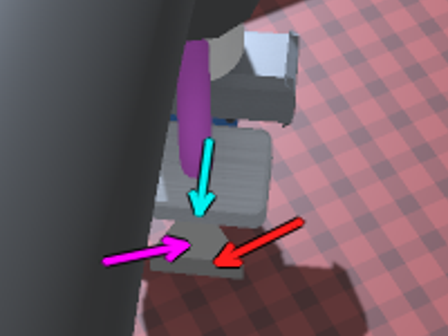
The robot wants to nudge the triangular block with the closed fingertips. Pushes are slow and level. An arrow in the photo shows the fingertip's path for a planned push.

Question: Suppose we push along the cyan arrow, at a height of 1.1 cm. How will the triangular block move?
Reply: It slides along with almost no turn.
